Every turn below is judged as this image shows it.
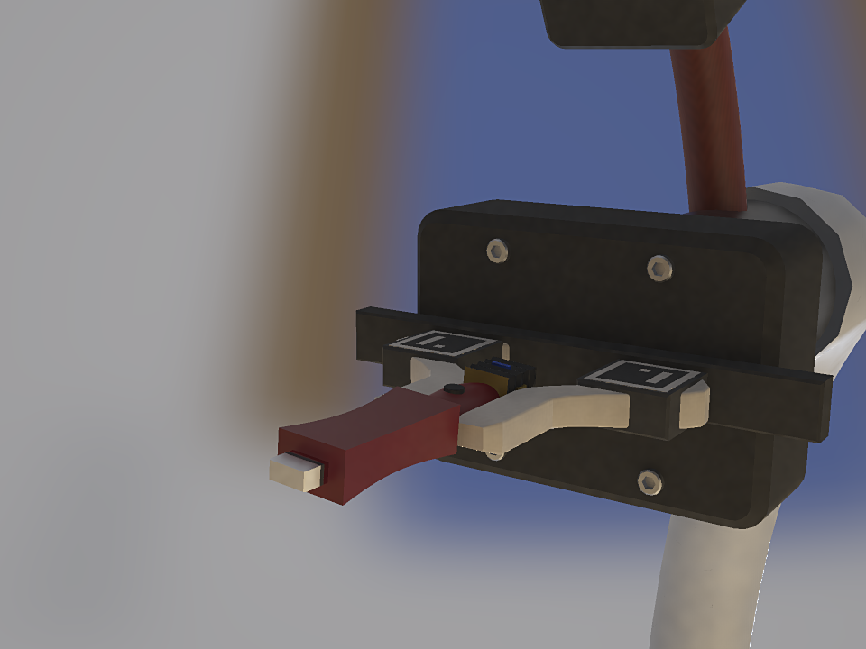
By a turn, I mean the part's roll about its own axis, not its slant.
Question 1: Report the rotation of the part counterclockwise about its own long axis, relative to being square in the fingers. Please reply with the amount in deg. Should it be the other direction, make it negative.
-4
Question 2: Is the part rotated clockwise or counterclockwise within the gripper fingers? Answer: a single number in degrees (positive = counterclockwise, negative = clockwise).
-4
